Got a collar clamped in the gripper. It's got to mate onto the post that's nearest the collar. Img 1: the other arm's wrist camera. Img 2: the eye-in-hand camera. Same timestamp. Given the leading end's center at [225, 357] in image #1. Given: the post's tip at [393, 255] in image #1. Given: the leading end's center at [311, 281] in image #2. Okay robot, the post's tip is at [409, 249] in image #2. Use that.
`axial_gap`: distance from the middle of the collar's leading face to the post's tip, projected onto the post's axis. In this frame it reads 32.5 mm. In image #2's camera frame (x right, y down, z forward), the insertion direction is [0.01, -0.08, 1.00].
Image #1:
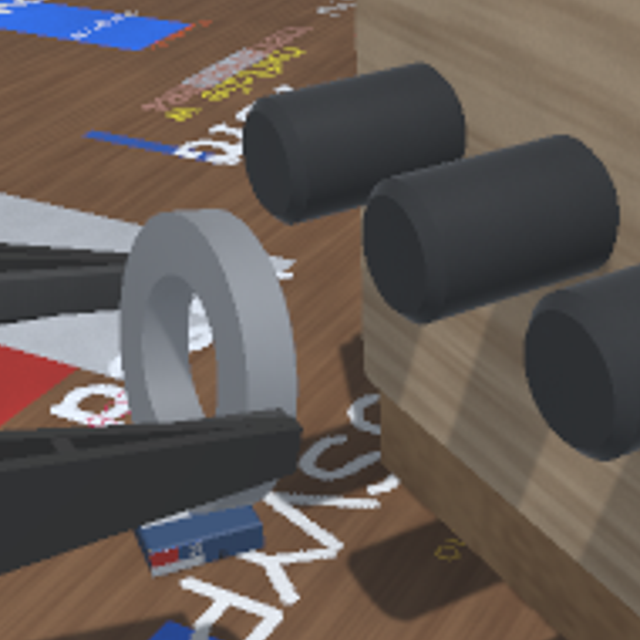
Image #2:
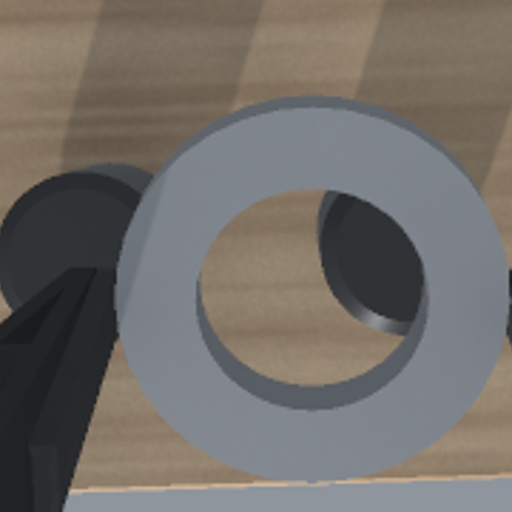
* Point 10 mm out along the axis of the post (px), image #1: [332, 273]
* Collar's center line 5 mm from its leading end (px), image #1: [189, 361]
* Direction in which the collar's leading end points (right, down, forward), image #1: [0.86, -0.10, 0.51]
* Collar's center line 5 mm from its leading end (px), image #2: [312, 296]
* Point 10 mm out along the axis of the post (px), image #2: [416, 257]
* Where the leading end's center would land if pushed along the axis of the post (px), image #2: [308, 250]
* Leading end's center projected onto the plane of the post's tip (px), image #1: [440, 291]
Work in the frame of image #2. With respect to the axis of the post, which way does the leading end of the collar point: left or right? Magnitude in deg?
0.0°
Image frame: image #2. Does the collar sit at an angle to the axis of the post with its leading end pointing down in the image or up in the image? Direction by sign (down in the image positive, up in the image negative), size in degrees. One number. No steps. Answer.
-10.9
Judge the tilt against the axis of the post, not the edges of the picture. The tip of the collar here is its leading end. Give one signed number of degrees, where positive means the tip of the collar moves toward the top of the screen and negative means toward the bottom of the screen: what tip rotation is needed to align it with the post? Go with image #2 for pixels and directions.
-10.9
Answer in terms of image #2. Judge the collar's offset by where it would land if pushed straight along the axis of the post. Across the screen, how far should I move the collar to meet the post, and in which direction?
12.2 mm to the right
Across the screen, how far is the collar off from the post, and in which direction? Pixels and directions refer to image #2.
12.2 mm to the left
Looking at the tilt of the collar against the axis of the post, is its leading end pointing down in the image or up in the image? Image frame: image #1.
Down
